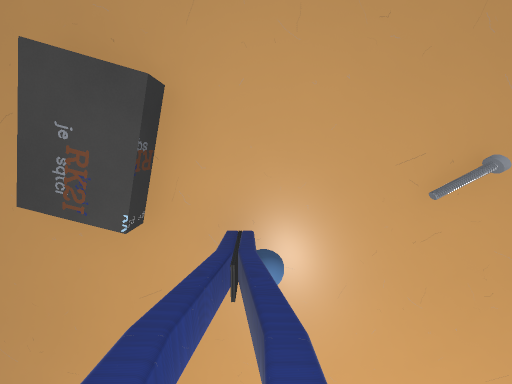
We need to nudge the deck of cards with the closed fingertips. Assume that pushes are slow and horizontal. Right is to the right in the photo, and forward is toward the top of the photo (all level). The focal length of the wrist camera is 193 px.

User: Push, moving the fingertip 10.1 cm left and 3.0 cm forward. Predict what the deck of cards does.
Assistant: It slides, and turns clockwise by about 40° (seen from above).
